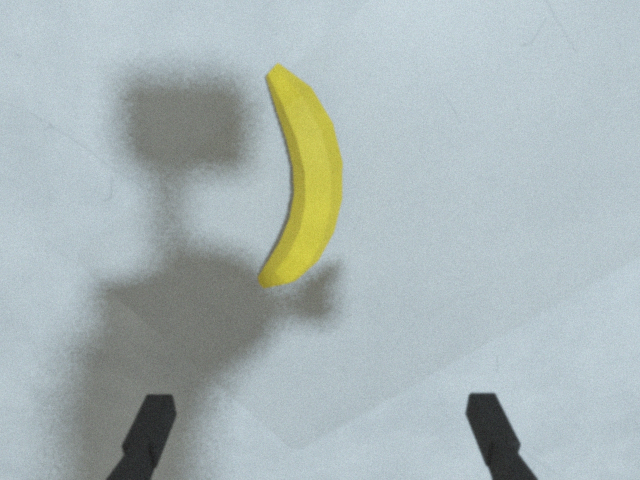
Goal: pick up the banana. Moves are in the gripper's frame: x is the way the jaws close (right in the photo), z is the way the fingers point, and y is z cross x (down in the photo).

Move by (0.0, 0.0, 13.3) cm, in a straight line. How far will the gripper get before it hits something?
All the way

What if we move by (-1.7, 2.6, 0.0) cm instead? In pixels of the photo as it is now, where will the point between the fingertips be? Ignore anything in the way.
(264, 468)
